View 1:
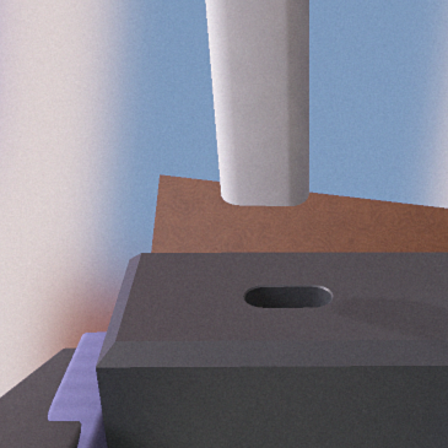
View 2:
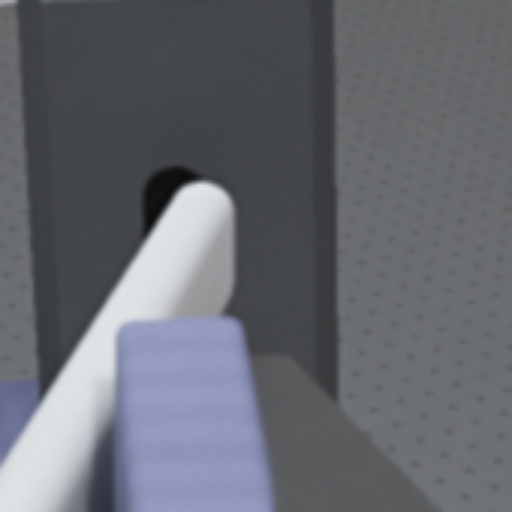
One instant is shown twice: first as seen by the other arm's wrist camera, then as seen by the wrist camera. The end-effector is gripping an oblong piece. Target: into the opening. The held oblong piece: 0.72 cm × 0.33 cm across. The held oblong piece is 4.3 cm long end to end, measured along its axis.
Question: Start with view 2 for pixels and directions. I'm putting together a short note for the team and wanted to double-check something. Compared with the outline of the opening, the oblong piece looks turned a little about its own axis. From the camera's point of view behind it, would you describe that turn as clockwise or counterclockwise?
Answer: Clockwise
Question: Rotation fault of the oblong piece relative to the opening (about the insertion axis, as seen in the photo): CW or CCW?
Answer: CW
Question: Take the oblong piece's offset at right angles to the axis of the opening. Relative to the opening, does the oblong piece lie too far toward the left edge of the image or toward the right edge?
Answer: It lies too far toward the right edge.
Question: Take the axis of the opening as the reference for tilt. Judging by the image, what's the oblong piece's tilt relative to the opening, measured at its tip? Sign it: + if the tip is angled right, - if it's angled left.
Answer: 13.1°
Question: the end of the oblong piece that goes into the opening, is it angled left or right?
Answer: right
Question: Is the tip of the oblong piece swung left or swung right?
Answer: It's swung right.
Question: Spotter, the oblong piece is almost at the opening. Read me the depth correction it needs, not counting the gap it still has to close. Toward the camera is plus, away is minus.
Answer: -1.7 mm
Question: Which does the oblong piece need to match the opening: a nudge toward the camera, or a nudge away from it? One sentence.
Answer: It needs a nudge away from the camera.
